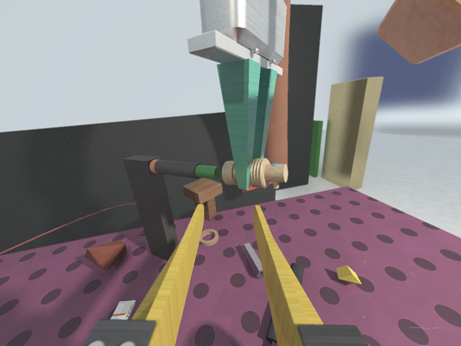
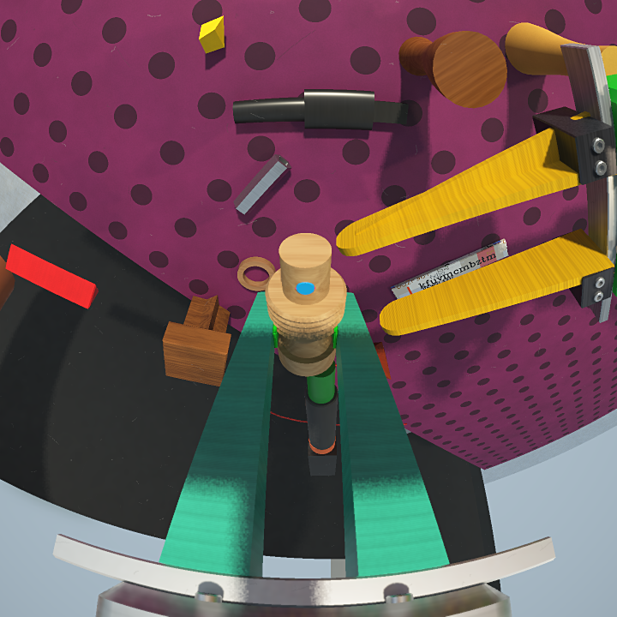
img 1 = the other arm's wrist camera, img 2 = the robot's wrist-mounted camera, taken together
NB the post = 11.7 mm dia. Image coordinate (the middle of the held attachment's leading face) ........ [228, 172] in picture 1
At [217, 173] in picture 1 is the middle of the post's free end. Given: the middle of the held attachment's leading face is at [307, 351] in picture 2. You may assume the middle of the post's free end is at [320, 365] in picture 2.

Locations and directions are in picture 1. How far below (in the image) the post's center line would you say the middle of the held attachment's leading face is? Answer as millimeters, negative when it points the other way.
-1.2

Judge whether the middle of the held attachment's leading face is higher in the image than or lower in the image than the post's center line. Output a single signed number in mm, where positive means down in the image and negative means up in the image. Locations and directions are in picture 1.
-1.2

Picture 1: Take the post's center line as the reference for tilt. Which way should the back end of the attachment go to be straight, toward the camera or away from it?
Away from the camera, by 4°.

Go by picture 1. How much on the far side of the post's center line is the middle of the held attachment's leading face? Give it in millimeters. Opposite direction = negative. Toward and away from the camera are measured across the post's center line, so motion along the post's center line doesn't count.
5.0

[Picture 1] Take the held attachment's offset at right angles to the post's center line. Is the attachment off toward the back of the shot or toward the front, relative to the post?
Toward the back

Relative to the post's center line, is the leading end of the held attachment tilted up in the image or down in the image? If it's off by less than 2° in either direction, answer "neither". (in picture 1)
Down

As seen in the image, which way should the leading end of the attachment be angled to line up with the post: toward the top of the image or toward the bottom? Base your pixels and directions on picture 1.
top
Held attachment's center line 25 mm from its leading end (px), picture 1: [253, 173]
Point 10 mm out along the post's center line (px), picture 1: [227, 174]
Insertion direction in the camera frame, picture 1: [-0.88, -0.09, 0.46]
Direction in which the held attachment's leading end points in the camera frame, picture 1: [-0.85, 0.00, 0.52]
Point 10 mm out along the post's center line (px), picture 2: [320, 349]
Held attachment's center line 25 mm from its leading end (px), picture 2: [306, 310]
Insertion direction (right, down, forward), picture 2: [0.04, 0.70, 0.71]
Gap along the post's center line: 8.0 mm
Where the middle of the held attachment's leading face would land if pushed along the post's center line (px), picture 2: [307, 363]
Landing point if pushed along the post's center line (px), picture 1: [220, 172]
